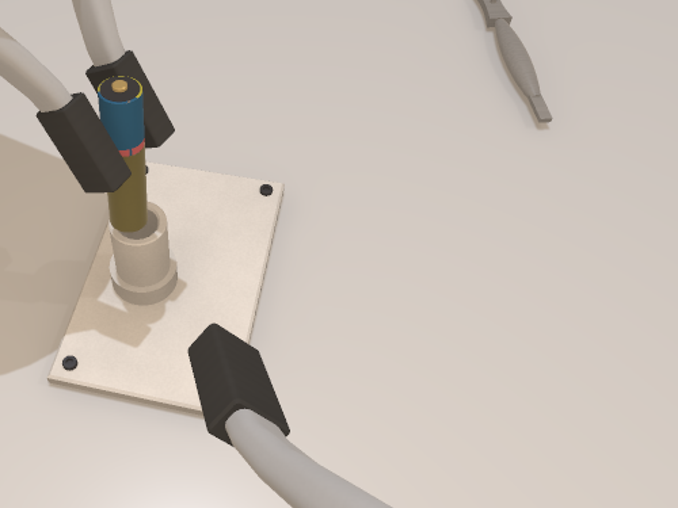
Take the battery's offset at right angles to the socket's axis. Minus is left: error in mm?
-2 mm
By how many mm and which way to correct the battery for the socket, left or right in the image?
2 mm right
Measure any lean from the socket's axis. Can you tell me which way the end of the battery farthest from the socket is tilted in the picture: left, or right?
Right
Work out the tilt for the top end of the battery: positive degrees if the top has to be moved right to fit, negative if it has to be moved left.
-3°
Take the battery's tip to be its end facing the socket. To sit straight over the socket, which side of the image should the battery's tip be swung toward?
Right
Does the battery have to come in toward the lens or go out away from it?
out
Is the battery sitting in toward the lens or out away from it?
in
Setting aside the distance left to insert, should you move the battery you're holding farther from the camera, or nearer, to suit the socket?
Farther
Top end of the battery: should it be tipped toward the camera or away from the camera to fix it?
toward
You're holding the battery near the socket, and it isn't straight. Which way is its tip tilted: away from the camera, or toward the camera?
toward
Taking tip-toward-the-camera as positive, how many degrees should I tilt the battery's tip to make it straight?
-4 degrees
